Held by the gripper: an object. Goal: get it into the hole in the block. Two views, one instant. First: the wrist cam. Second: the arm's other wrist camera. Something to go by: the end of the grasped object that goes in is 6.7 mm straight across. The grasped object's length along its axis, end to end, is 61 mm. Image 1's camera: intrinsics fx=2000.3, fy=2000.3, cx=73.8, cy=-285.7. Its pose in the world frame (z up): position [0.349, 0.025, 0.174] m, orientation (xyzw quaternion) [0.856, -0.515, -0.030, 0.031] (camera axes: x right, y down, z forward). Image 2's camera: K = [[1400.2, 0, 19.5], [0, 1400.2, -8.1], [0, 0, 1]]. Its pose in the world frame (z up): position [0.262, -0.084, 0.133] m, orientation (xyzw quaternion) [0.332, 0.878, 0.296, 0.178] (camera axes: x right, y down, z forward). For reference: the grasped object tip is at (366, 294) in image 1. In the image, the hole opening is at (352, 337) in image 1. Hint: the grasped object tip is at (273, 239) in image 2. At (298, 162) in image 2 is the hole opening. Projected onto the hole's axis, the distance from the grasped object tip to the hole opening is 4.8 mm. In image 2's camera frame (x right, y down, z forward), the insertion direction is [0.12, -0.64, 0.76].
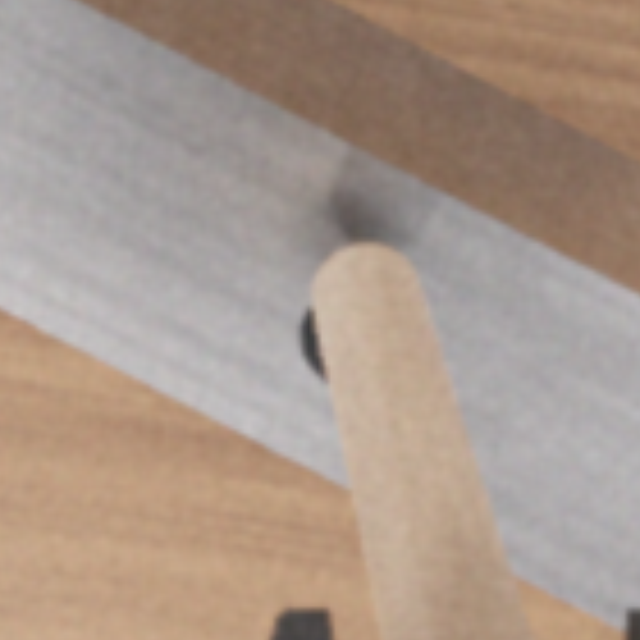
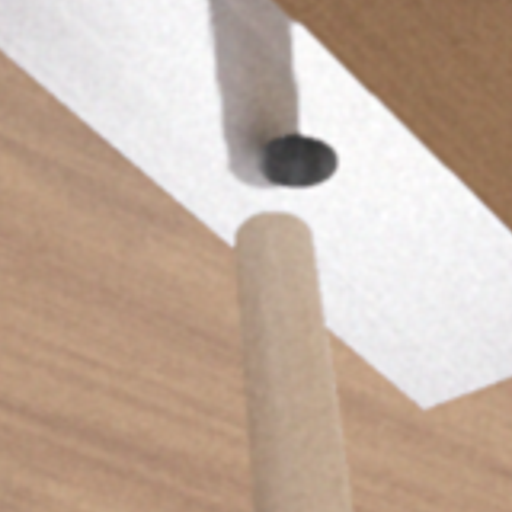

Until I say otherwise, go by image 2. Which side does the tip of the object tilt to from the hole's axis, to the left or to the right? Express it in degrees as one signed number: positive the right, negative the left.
-3
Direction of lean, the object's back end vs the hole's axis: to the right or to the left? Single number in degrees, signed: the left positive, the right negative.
-3
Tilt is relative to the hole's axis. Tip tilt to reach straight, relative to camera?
7° toward the camera.
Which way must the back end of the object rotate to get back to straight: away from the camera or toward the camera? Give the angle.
Away from the camera, 7°
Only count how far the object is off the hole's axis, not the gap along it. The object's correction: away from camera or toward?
Toward the camera.
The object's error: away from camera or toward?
Away from the camera.
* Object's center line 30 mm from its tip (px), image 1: (450, 614)
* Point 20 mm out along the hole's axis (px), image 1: (397, 483)
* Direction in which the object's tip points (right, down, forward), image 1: [0.01, -0.21, 0.98]
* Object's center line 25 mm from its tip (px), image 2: (300, 492)
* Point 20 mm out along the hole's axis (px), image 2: (308, 363)
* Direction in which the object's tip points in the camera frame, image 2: [0.08, -0.54, 0.84]
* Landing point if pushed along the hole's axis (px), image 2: (272, 195)
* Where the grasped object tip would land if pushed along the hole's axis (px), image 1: (356, 265)
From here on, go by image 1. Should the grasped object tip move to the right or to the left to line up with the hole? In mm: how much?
Left, 1.6 mm
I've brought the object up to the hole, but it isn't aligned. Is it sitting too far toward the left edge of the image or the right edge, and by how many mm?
The right edge, 1.6 mm
